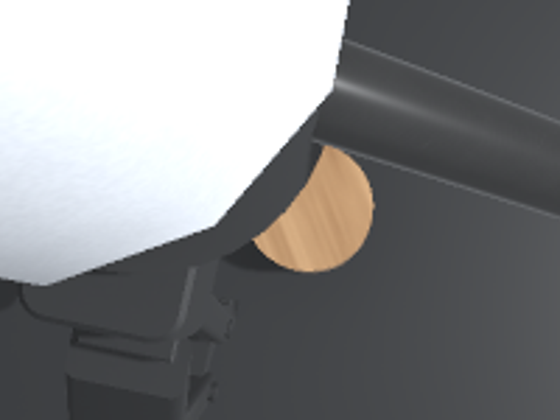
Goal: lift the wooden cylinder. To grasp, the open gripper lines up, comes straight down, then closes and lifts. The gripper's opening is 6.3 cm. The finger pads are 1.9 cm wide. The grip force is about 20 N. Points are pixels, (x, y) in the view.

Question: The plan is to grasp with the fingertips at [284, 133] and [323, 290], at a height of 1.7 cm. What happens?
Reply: It's held firmly, and lifts cleanly.
